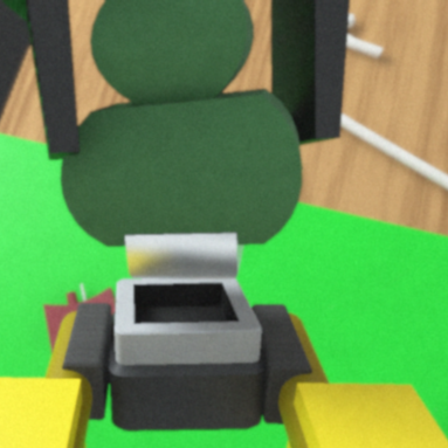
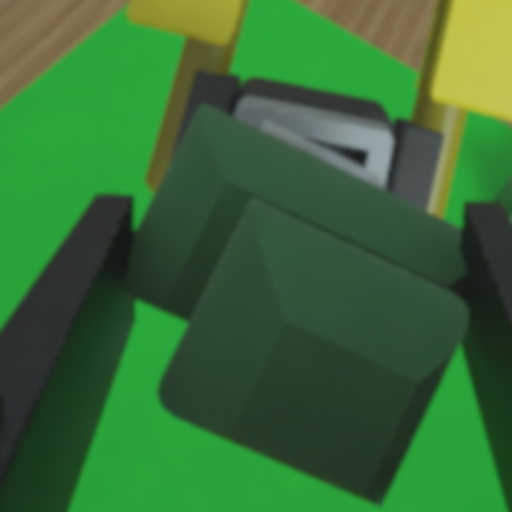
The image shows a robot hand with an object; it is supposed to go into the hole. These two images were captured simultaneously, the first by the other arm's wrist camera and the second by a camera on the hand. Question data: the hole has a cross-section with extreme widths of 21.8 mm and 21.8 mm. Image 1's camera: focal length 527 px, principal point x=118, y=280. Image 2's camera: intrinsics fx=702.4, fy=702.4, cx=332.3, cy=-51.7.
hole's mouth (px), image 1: x=181, y=301
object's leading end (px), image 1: x=190, y=260
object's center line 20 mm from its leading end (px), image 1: x=184, y=167
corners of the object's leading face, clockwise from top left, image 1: x=154, y=245, x=242, y=244, x=235, y=279, x=132, y=278
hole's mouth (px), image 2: x=299, y=197
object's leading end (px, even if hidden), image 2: x=292, y=203
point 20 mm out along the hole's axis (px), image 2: x=298, y=239
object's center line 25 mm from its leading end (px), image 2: x=303, y=268
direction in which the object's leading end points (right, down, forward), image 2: [-0.11, 0.01, 0.99]
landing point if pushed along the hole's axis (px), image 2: x=293, y=183
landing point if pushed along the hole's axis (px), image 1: x=189, y=305
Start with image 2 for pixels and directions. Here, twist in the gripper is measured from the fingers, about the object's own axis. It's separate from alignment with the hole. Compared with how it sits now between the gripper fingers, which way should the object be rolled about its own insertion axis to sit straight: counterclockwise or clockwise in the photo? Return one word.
counterclockwise
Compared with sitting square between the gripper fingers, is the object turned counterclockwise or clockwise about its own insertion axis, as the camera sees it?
Clockwise
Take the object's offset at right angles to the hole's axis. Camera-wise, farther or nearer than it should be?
Nearer
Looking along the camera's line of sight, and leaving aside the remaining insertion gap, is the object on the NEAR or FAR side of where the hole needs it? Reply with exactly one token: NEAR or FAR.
NEAR
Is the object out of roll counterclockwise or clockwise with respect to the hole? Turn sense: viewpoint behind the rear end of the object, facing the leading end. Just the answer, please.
clockwise
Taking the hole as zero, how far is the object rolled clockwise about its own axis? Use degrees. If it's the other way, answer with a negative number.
15
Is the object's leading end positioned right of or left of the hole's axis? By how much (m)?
0.001 m left
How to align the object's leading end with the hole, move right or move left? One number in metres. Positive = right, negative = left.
0.001
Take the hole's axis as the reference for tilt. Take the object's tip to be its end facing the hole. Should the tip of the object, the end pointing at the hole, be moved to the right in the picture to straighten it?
Yes
